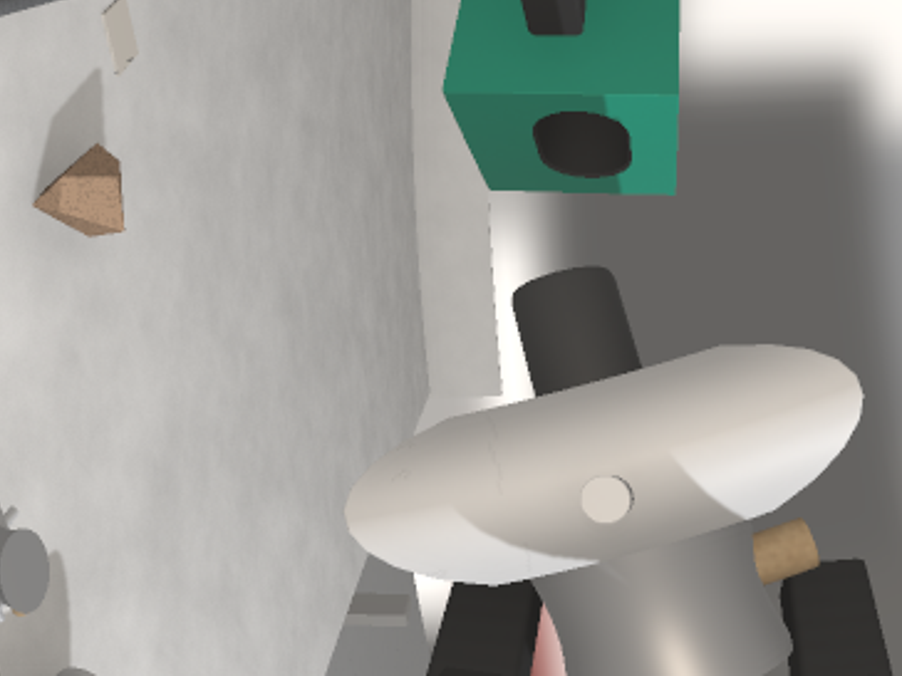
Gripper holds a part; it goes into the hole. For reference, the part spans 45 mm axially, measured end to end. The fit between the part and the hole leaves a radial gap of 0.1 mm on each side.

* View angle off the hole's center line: 63.0 degrees
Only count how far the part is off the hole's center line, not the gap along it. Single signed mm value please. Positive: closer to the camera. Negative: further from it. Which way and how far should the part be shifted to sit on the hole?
-8
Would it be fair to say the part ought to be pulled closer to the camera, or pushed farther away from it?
pushed
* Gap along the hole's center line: 23 mm
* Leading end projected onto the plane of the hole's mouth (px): [578, 119]
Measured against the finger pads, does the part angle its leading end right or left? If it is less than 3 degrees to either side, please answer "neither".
Left
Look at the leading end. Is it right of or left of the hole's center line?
Left
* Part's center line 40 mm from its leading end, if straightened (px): [547, 646]
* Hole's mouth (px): [583, 147]
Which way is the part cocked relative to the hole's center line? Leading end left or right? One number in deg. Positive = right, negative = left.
-18.1
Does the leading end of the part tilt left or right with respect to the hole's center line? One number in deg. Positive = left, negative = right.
18.1
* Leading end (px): [565, 292]
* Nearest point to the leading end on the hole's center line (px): [571, 309]
